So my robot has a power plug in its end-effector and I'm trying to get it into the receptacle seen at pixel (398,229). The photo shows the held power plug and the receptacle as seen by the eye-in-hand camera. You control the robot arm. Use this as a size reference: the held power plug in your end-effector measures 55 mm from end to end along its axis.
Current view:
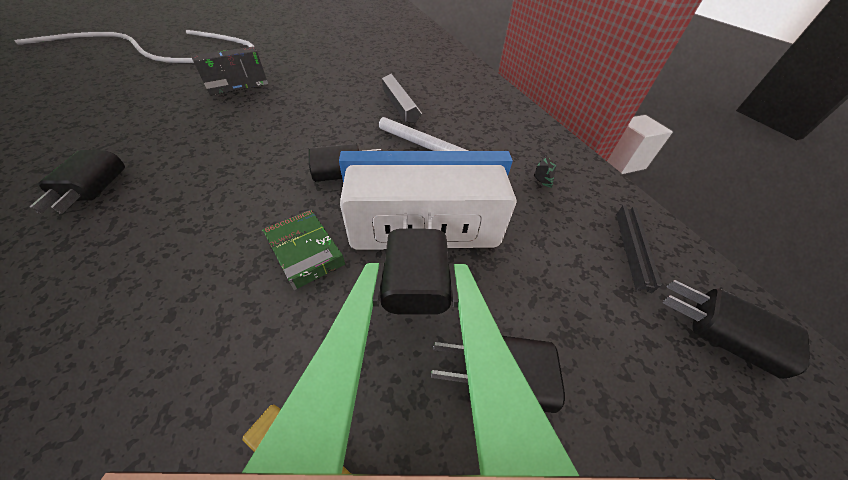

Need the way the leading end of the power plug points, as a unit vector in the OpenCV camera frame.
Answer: [0.01, -0.71, 0.70]
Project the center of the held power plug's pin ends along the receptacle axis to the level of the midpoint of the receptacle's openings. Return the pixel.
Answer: (417, 214)
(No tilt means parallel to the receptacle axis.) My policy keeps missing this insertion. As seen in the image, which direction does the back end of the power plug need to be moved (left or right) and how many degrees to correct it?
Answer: Right, 3 degrees
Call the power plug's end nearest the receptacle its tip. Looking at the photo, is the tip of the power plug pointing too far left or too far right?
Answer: It's pointing too far right.
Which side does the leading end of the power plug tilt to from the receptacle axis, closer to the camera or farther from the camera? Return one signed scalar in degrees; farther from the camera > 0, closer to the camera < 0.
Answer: 4
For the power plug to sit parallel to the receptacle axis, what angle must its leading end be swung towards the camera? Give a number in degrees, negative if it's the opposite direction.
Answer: 4
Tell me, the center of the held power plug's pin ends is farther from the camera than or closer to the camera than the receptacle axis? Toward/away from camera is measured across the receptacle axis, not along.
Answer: Closer
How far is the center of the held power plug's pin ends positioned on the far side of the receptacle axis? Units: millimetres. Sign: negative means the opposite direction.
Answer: -12.0
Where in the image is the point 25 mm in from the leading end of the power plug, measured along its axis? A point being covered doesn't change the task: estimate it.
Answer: (416, 250)
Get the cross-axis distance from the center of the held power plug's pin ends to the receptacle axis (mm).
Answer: 16.0
